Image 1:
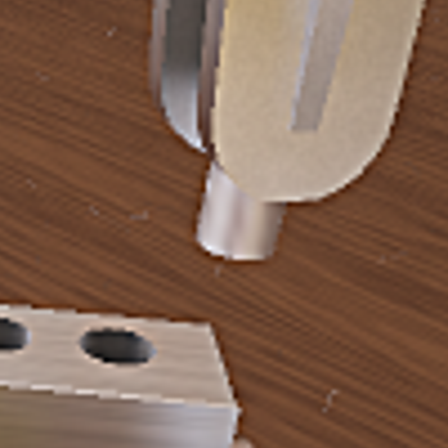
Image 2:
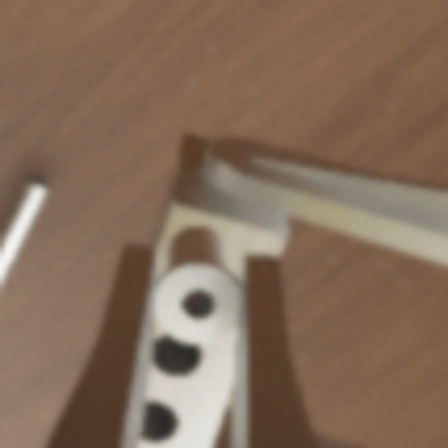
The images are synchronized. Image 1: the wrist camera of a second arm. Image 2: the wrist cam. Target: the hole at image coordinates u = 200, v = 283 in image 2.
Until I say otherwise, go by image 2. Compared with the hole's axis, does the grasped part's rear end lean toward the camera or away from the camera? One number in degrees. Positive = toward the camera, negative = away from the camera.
0.0
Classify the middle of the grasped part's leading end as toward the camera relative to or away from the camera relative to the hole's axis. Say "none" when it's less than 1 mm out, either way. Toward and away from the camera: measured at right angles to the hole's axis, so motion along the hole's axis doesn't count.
toward
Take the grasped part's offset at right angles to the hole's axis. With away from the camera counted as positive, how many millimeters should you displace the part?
13.3 mm
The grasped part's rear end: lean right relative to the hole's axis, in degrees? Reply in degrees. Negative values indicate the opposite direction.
+2.8
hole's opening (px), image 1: (116, 346)
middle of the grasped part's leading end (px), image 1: (234, 242)
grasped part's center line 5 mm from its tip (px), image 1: (243, 205)
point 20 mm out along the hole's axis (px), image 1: (140, 197)
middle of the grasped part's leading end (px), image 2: (197, 252)
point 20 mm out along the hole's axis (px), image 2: (195, 344)
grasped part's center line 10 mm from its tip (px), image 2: (198, 283)
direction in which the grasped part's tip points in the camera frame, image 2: [0.01, -0.36, 0.93]
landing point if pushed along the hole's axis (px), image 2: (201, 215)
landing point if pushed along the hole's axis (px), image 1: (214, 342)
